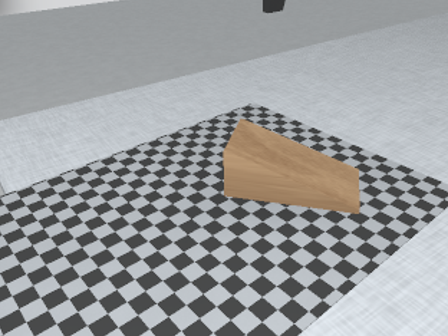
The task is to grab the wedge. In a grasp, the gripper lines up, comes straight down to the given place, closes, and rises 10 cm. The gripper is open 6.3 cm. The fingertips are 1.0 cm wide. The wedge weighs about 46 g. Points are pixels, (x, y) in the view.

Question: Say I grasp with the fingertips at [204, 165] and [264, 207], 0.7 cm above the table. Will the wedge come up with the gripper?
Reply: No
